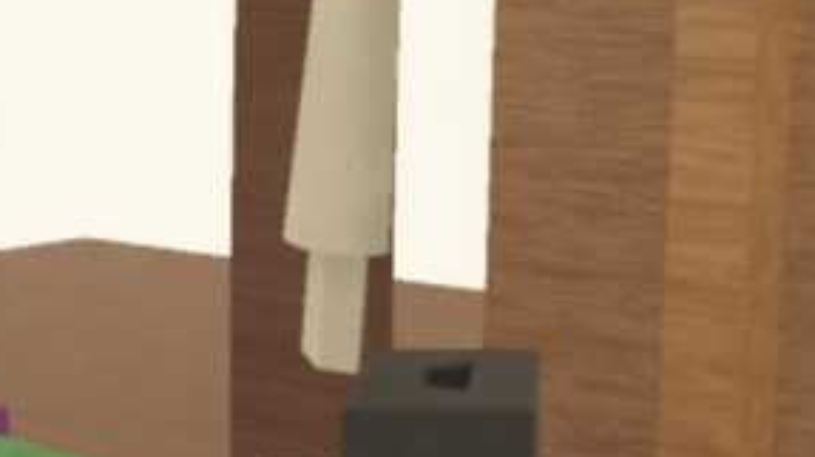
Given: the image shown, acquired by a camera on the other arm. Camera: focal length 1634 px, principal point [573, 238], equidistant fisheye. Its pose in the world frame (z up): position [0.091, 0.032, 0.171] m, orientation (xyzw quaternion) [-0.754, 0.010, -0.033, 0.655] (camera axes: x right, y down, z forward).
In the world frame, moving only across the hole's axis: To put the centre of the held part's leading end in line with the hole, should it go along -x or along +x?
+x
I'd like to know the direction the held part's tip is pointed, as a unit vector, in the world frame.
[-0.06, 0.00, -1.00]
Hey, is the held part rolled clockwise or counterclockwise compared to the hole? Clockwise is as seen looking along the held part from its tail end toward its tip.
counterclockwise
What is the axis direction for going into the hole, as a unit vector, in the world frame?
[0.04, -0.01, -1.00]
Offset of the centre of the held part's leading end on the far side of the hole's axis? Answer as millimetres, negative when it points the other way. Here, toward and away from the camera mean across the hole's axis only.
-4.1
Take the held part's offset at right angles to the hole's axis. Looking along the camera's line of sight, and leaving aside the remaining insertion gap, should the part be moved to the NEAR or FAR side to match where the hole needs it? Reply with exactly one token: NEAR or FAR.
FAR
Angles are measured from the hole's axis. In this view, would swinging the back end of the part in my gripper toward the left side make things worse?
No
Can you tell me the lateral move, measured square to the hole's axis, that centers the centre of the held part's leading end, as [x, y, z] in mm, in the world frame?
[9.2, 4.6, 0.3]
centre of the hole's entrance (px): [447, 375]
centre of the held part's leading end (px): [326, 360]
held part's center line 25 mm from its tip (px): [354, 34]
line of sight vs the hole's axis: 77 deg
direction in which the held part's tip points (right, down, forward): [-0.10, 0.99, 0.14]
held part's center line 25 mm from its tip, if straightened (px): [320, 33]
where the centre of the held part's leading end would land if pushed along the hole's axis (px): [327, 389]
